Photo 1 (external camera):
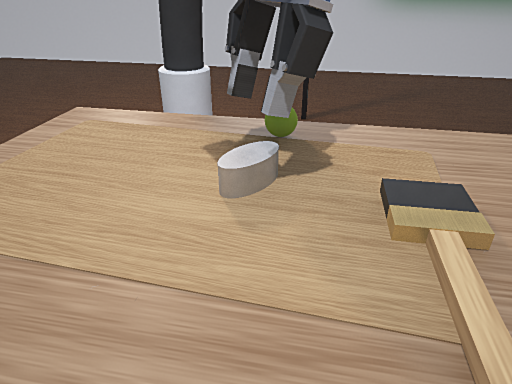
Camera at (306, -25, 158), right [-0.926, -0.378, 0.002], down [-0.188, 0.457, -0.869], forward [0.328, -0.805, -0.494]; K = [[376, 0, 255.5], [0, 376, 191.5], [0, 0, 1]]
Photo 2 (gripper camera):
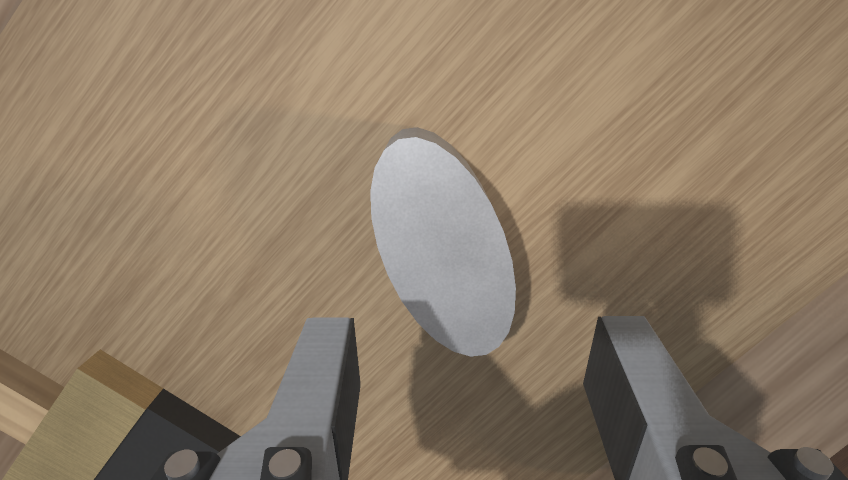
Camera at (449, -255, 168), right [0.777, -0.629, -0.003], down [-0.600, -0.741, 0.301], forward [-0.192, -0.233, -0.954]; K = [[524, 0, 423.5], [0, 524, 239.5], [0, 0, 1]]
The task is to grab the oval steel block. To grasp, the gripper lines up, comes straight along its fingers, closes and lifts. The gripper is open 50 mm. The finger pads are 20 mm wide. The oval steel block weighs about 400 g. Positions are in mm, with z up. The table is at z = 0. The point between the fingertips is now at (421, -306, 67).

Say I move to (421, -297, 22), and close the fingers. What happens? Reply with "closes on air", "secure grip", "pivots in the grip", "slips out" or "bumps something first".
secure grip

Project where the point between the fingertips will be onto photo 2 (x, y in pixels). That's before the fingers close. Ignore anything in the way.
(442, 252)

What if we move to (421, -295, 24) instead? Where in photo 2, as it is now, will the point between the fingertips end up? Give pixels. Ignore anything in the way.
(437, 249)

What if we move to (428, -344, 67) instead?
(596, 447)
